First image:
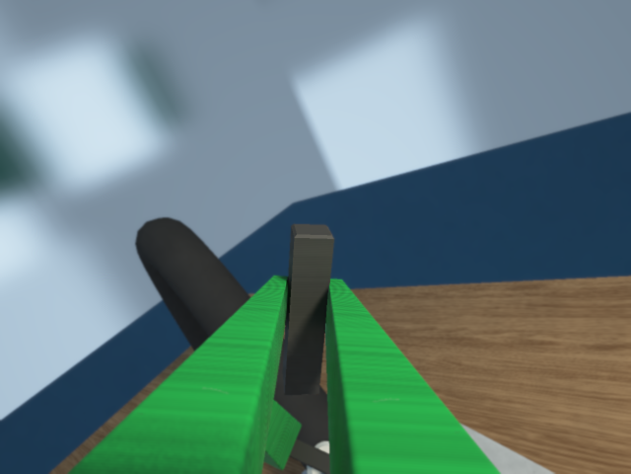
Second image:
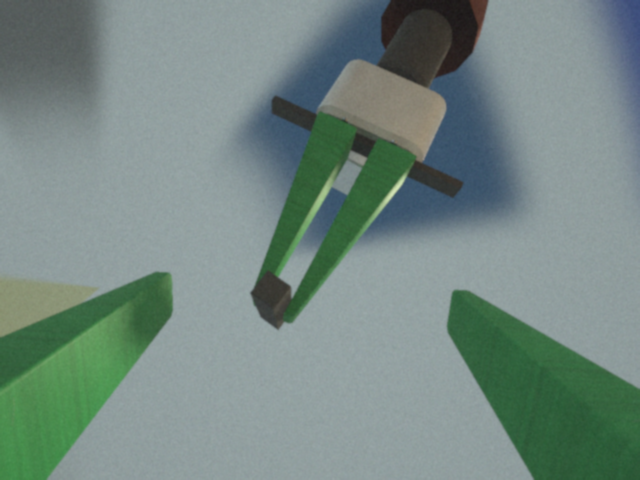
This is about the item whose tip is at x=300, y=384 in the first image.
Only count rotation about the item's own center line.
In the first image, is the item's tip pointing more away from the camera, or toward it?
away
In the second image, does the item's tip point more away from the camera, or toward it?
toward
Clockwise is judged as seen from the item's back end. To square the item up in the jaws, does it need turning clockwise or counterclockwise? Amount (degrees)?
clockwise, 8°
